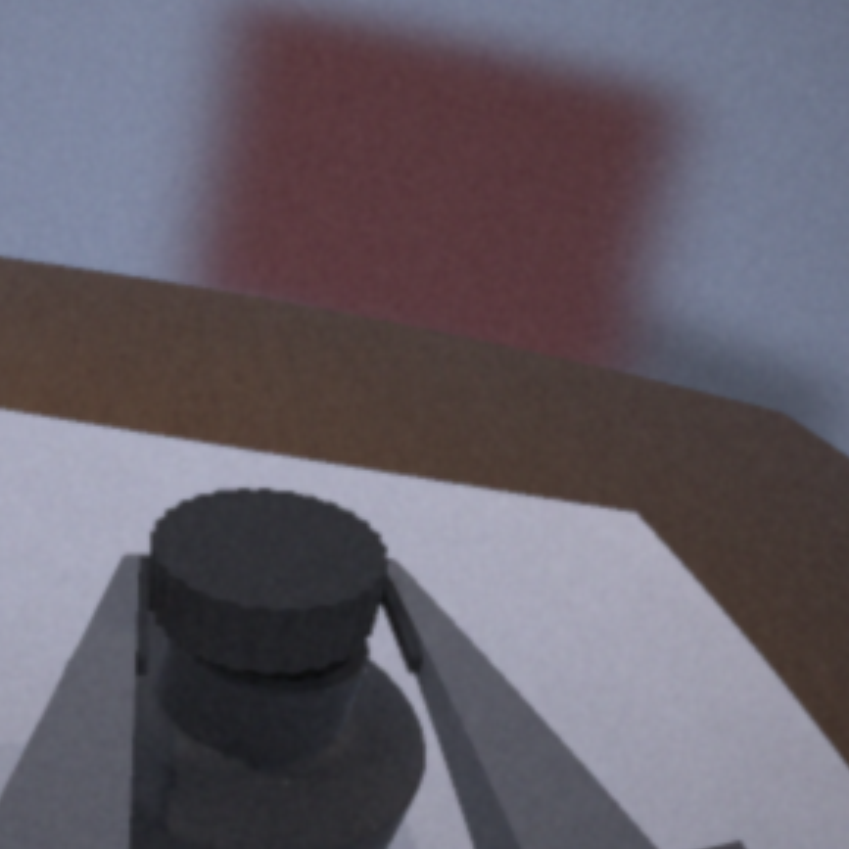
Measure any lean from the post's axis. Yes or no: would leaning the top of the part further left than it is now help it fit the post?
no
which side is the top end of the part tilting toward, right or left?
left
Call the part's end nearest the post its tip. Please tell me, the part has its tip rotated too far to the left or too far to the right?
Too far to the right.
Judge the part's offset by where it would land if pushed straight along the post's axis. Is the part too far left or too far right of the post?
left
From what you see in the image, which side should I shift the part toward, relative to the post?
The right
